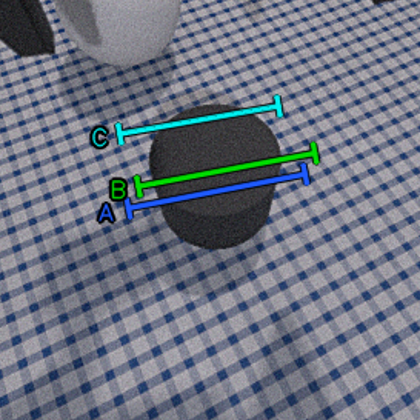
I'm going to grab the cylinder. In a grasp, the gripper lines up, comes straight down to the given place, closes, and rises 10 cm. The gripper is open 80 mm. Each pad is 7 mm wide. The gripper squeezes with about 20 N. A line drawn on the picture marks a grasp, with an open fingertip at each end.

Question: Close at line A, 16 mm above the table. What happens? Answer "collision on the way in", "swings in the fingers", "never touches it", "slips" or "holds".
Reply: holds
